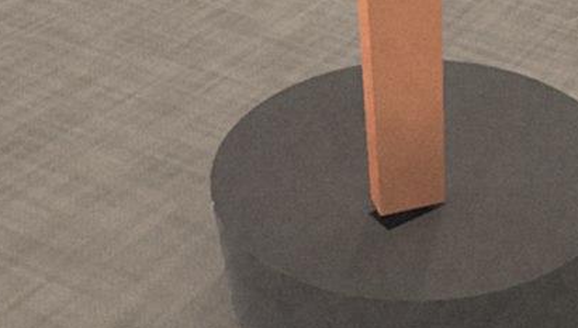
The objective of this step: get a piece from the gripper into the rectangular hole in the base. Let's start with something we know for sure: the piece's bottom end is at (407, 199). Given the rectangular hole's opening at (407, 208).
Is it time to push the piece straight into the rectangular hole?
No. Turn the piece 17° counterclockwise, as seen from its top. Then guide it straight in.

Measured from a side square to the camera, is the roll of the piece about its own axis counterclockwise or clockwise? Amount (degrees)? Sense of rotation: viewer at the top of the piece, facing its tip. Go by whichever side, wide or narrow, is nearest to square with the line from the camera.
counterclockwise, 17°

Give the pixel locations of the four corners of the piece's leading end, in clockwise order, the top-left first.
(371, 197), (434, 184), (444, 201), (380, 215)

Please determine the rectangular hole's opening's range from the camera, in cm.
24.2 cm

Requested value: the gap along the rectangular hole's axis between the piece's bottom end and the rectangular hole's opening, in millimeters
2 mm

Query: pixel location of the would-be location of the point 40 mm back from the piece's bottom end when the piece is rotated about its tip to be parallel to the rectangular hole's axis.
(401, 37)

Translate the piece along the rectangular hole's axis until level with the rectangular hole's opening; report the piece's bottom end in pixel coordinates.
(408, 208)
